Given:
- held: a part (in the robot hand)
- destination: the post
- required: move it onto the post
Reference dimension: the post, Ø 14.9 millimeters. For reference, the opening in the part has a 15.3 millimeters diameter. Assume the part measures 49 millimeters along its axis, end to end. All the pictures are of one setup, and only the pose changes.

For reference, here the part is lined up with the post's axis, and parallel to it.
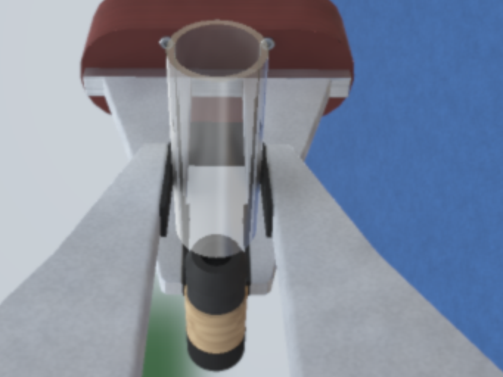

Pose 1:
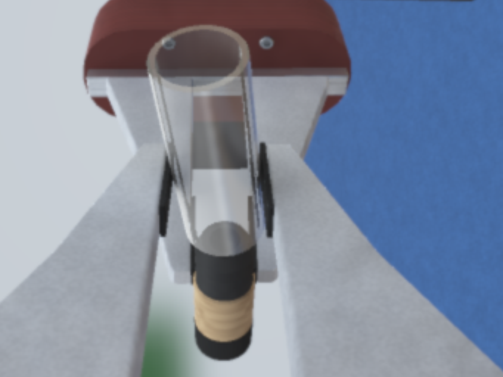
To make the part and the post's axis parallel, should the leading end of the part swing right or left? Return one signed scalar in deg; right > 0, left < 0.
-6
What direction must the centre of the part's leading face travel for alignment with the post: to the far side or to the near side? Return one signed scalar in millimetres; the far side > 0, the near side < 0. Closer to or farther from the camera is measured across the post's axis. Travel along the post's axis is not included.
+5
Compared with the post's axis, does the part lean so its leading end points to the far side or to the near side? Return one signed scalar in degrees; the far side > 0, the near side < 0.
+4
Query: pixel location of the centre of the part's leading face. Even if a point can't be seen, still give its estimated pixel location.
[225, 223]
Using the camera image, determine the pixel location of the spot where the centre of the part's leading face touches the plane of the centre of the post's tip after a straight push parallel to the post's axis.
[224, 254]

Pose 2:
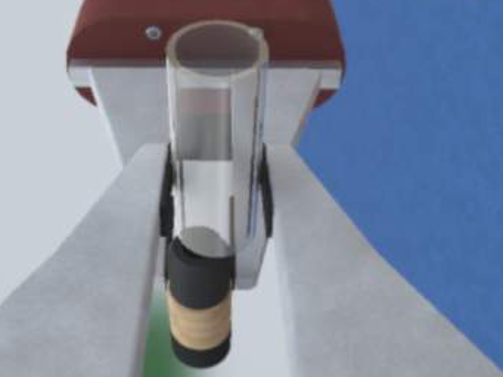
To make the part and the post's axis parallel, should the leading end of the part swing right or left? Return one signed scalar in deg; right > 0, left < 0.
0
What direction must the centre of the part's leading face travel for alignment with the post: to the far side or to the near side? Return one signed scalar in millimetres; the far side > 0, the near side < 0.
-2
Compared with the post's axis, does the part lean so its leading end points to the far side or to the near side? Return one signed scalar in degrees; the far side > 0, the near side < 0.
0
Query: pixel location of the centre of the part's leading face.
[216, 225]
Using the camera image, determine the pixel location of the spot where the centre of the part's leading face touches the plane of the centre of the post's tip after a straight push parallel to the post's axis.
[216, 238]
